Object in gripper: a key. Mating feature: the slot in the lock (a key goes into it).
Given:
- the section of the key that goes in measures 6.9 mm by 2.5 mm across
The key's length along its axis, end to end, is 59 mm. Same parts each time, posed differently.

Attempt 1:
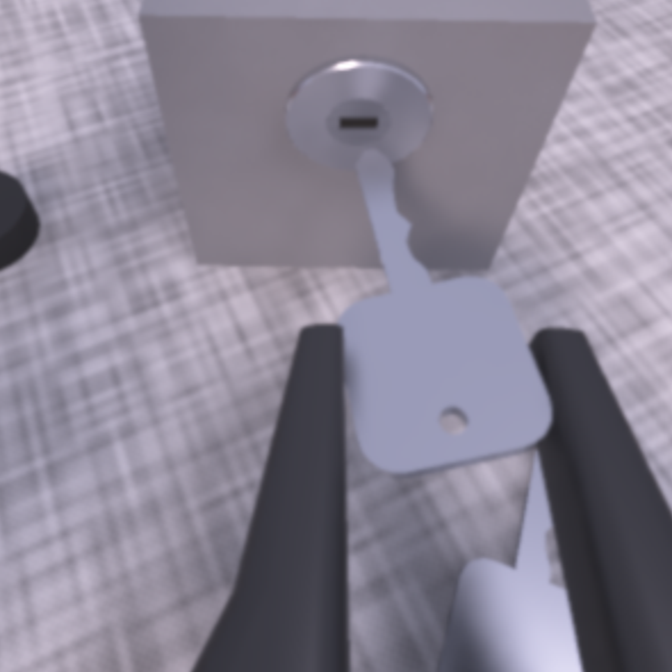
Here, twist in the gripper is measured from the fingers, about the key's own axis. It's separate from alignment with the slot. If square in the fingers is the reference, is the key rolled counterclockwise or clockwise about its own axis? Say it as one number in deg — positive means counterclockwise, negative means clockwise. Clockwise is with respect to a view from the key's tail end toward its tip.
10

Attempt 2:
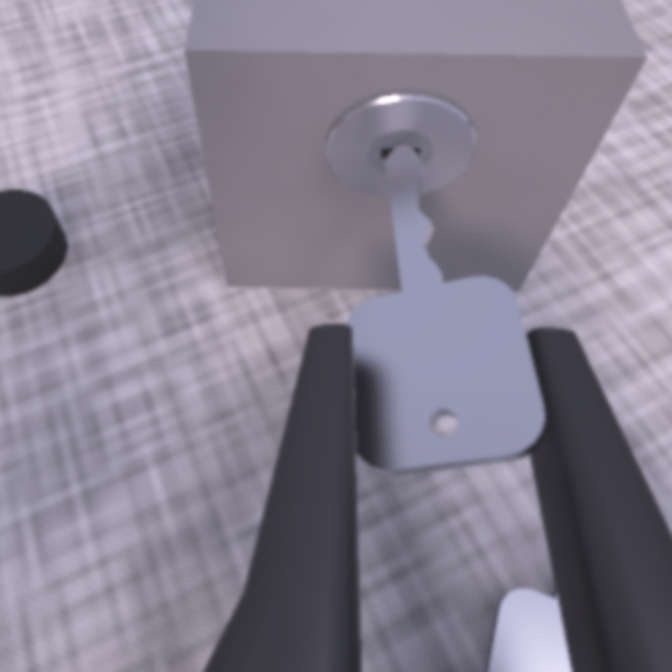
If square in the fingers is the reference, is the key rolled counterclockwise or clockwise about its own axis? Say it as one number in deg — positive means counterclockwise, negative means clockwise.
22

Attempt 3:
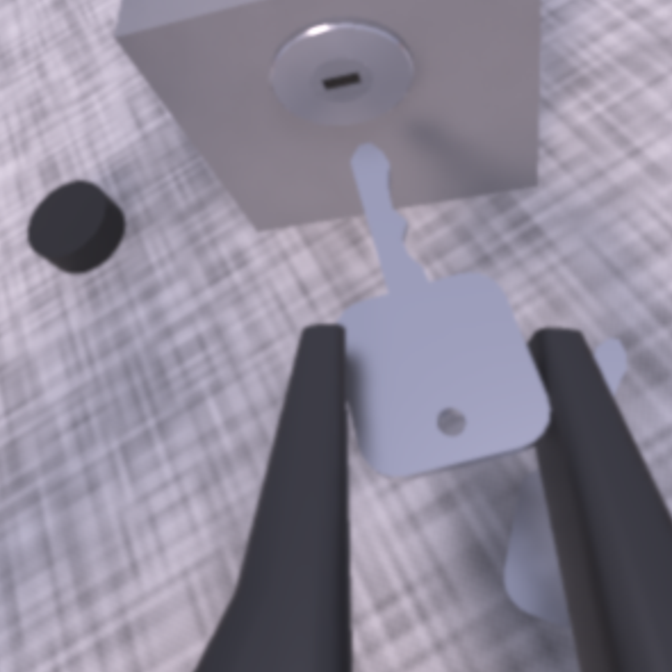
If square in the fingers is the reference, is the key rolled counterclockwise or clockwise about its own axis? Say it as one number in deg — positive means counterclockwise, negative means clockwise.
15

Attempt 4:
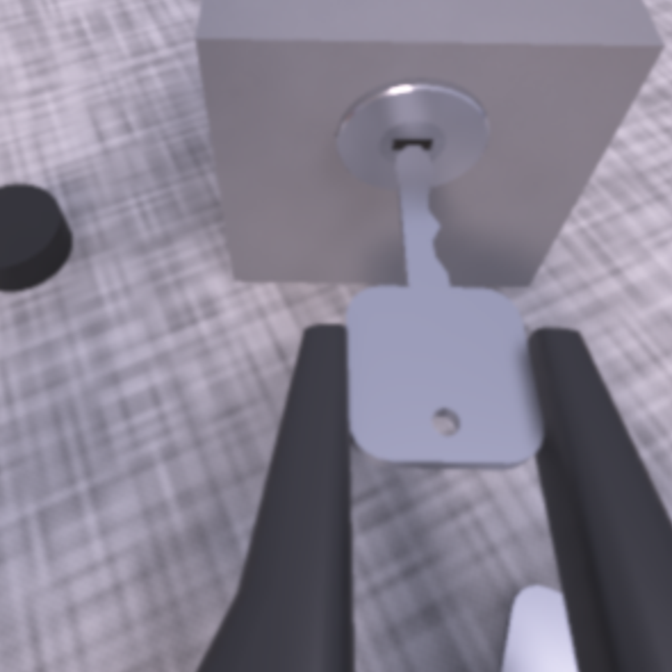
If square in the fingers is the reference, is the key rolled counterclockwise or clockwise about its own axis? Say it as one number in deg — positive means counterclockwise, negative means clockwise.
0
